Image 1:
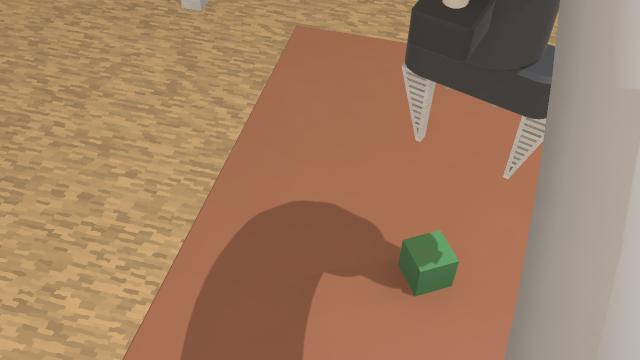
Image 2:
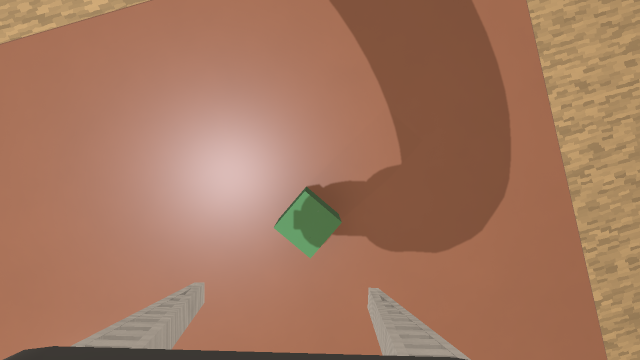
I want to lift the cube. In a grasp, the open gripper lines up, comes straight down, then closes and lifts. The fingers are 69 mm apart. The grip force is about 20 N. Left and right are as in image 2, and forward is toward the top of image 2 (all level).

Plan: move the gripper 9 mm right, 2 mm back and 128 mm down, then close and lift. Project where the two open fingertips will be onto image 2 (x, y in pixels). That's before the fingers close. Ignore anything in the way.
(268, 228) and (353, 231)

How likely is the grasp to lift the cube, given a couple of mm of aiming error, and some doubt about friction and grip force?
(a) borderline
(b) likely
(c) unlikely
b

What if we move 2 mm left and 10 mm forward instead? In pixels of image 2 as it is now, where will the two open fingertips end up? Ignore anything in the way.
(198, 268) and (363, 274)

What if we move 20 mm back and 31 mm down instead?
(225, 304) and (358, 308)
